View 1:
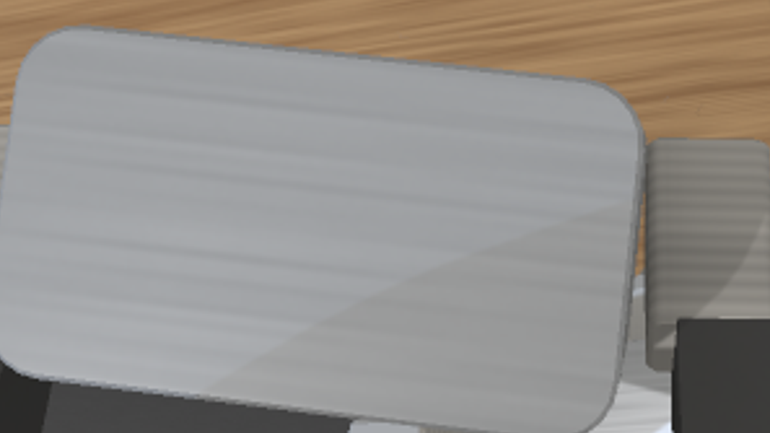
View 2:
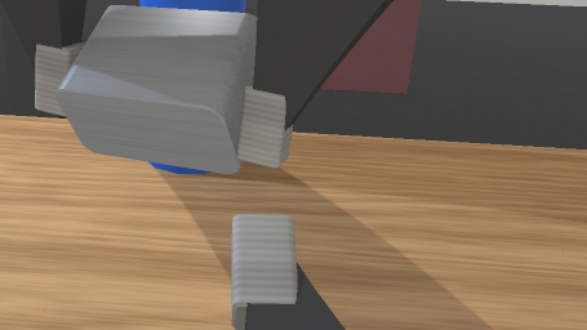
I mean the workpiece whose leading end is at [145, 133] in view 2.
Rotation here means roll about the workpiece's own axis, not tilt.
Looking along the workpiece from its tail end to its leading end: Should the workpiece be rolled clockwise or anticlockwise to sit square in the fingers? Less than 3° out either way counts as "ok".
Anticlockwise
